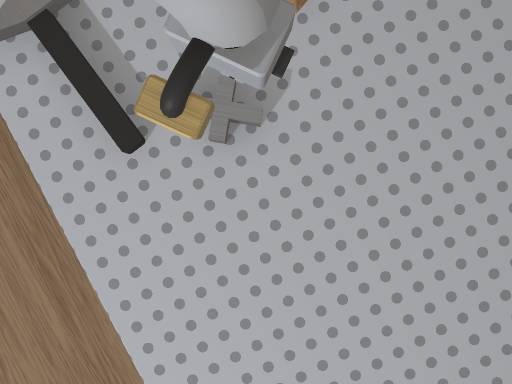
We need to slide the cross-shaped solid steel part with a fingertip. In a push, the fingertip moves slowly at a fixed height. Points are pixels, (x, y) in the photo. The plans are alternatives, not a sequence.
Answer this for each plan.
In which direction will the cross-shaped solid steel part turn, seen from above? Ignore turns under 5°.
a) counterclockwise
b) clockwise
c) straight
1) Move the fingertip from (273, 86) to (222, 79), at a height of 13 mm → a
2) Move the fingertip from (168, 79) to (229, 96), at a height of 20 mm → b
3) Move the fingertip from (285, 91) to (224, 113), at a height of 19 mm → b
